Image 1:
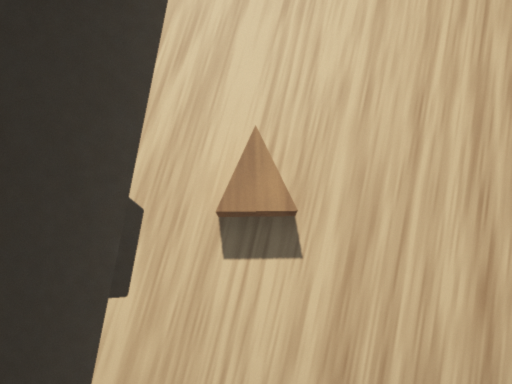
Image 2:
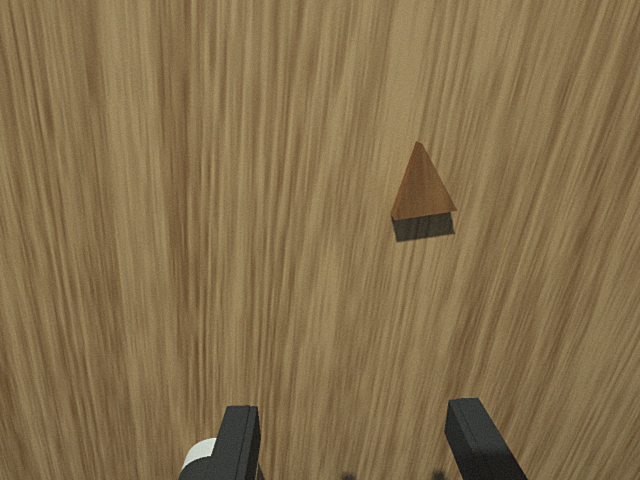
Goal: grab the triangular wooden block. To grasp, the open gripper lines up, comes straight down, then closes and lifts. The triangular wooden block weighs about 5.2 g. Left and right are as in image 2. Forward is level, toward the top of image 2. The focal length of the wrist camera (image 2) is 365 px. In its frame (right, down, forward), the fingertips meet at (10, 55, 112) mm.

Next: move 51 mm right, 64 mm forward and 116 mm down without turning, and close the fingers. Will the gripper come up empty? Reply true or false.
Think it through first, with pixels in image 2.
Open fingertips: (376, 153) and (481, 150)
Their height above the table: 6 mm
Way in: clear.
The fingers overlap it by 7 mm from their tips.
Width at the pads: 9 mm
Once gripped, the pads press on it about 25° from head-on.
Weight: about 5.2 g
Center of mass: (421, 190), 20 mm horizontally from the middle of where it's gripped
The pads can hold that.
Answer: false
